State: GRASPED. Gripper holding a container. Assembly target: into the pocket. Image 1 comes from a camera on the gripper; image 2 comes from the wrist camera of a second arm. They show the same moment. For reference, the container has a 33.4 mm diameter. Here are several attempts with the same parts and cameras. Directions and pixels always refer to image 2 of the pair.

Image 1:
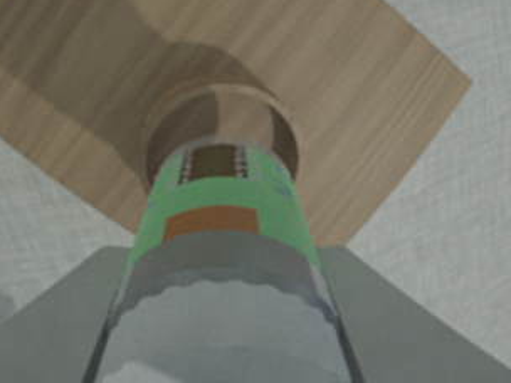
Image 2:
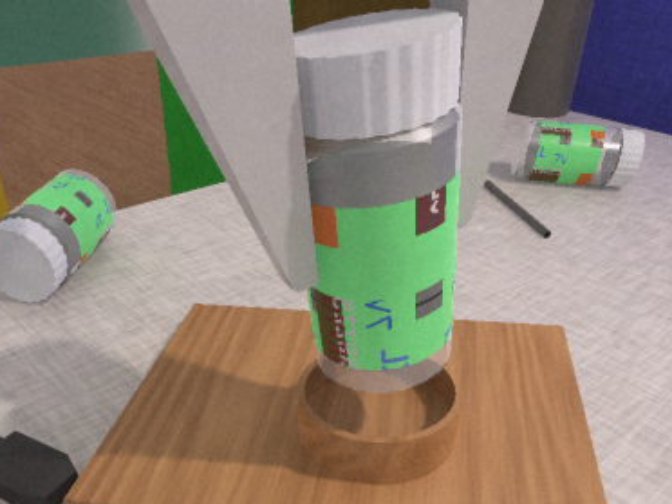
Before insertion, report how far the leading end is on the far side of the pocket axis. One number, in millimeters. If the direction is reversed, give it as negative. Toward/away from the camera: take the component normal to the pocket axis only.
-3
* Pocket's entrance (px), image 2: [378, 387]

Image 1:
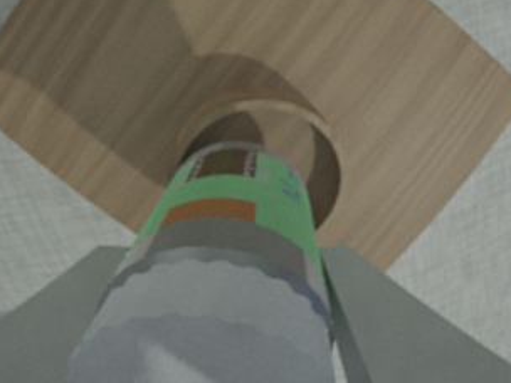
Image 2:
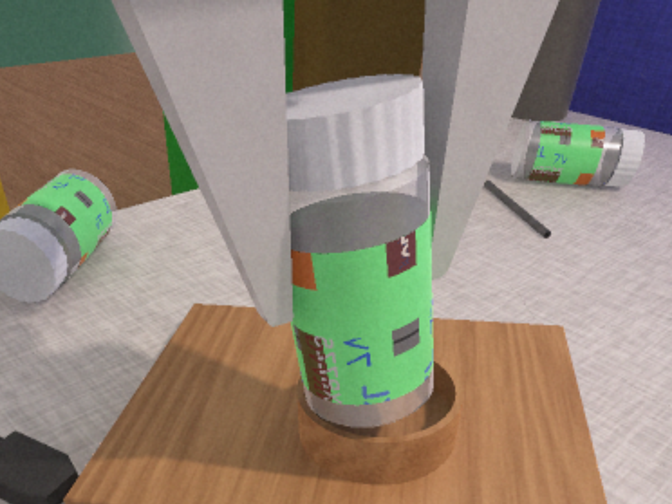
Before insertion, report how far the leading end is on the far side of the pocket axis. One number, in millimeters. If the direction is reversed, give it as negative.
-6
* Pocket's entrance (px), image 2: [378, 387]

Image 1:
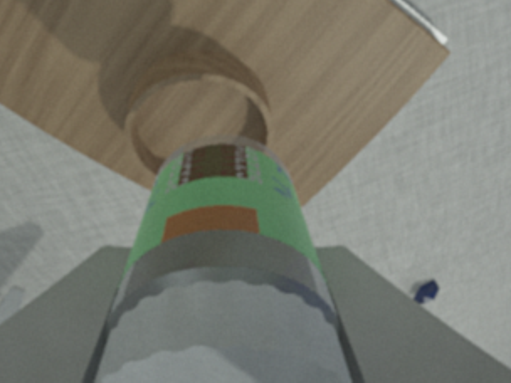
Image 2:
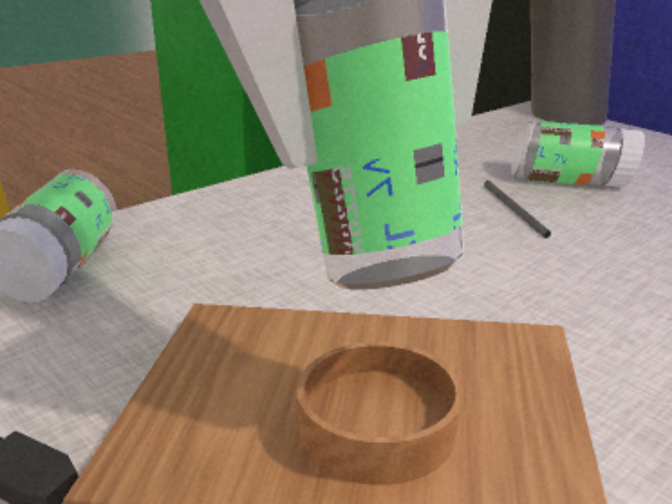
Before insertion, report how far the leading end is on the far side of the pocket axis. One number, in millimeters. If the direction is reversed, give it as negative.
7
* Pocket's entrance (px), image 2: [378, 387]
